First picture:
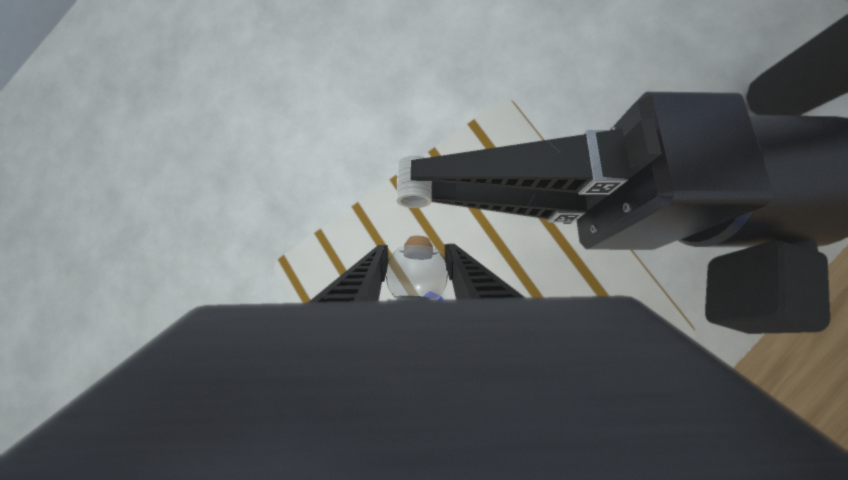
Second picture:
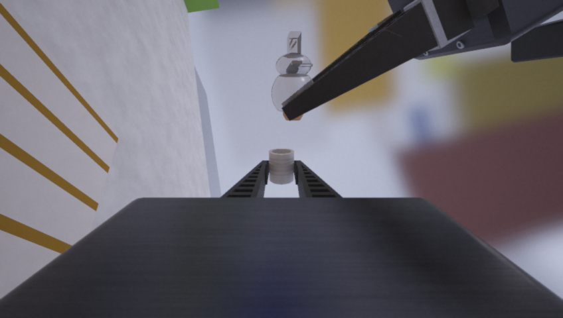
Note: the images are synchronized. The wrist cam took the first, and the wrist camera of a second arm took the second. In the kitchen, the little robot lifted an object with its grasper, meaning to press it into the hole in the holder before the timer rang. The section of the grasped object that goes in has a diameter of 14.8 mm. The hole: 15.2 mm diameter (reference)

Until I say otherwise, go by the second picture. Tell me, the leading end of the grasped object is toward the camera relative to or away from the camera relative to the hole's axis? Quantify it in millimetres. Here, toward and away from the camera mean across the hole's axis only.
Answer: toward, 2.8 mm

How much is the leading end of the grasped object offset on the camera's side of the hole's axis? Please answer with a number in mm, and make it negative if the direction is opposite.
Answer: +2.8

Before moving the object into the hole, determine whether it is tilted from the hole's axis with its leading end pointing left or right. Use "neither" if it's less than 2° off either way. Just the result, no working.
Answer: neither

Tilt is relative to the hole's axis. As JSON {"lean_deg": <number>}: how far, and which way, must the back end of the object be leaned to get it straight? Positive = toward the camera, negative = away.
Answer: {"lean_deg": 3}

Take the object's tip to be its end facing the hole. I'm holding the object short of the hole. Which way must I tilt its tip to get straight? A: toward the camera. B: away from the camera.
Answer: B
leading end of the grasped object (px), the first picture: (419, 238)
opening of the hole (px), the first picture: (414, 201)
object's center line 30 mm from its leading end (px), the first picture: (415, 297)
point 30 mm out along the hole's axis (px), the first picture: (413, 253)
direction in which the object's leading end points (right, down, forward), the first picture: [0.05, -0.96, 0.28]
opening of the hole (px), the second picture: (281, 151)
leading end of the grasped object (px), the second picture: (293, 120)
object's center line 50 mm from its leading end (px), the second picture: (293, 45)
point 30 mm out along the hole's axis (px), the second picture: (281, 111)
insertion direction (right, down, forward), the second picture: [0.00, 0.96, 0.28]
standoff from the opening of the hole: 24.1 mm
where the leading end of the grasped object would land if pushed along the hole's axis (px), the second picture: (292, 152)
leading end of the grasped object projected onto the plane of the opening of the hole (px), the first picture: (419, 195)
